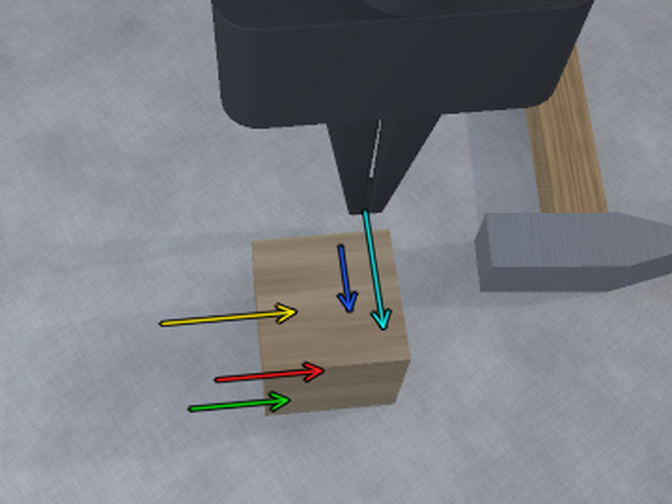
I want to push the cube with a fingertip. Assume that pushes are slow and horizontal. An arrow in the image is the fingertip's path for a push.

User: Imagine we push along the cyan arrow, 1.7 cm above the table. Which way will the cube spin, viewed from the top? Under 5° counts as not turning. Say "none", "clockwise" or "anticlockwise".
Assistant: clockwise
